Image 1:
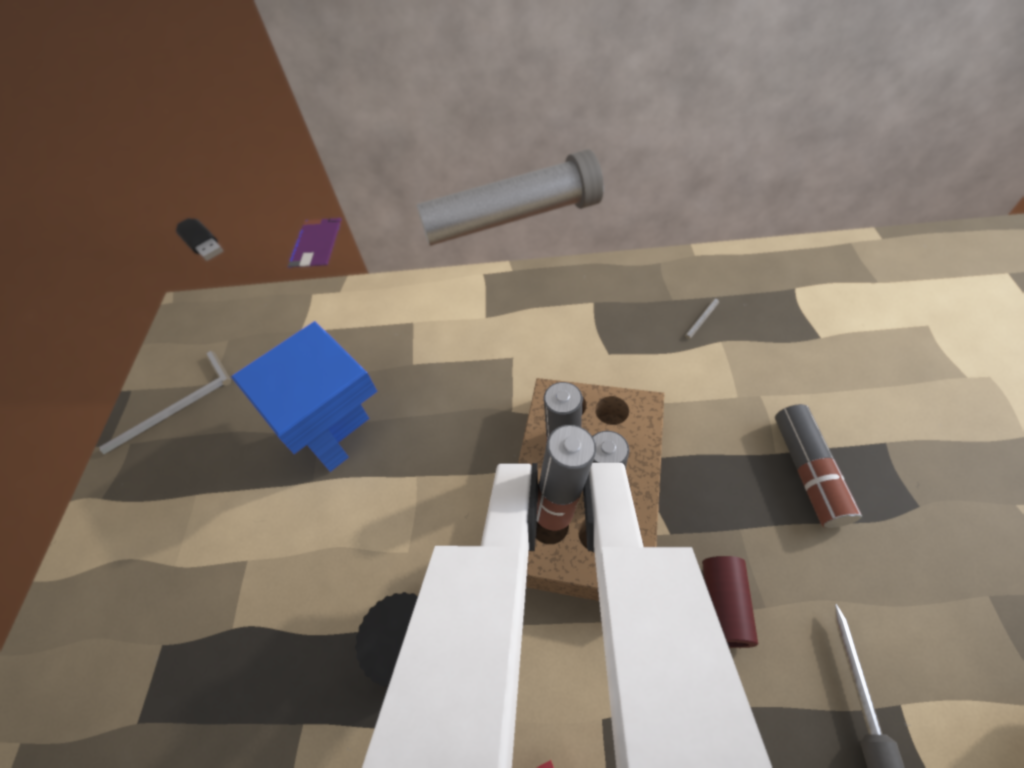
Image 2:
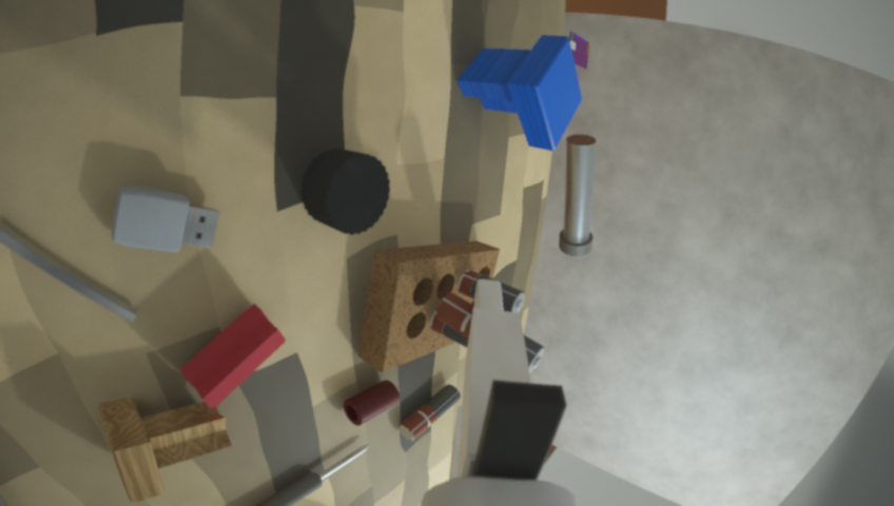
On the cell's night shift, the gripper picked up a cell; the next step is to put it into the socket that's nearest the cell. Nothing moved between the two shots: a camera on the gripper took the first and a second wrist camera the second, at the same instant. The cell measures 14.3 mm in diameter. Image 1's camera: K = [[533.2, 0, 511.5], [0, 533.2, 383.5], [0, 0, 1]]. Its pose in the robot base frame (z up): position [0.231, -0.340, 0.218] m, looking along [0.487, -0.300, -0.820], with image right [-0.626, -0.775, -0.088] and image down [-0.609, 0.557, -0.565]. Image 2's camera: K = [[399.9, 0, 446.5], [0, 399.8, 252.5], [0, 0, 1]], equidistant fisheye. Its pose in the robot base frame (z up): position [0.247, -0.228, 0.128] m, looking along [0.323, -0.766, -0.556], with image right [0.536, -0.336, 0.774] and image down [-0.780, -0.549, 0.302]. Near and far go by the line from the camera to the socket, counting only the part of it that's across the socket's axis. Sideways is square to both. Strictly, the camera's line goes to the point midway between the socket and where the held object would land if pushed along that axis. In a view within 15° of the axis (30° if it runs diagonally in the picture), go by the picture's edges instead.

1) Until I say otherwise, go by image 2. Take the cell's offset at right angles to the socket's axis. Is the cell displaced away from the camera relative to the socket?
Yes
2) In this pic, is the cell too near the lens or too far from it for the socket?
Too far
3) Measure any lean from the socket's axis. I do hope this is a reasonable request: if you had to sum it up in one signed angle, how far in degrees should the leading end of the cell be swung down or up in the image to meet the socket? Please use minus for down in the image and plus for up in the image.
-6°
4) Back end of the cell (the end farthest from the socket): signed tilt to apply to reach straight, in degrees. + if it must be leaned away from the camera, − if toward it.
-5°
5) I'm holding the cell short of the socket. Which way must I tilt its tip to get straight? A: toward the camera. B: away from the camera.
B
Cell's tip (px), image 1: (553, 511)
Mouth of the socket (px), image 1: (549, 525)
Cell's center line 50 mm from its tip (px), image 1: (571, 445)
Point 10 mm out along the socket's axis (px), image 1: (548, 516)
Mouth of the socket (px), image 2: (423, 291)
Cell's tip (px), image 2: (445, 305)
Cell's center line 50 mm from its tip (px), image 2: (536, 361)
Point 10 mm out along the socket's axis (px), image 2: (438, 299)
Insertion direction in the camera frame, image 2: [-0.77, -0.30, 0.56]
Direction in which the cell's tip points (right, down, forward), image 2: [-0.76, -0.42, 0.50]
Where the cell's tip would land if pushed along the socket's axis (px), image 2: (423, 295)
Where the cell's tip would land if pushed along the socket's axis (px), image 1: (554, 525)
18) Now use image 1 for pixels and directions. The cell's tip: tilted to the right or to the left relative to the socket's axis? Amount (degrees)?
Left, 7°
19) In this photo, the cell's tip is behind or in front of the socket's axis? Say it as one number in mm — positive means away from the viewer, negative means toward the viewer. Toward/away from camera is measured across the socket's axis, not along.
0.1
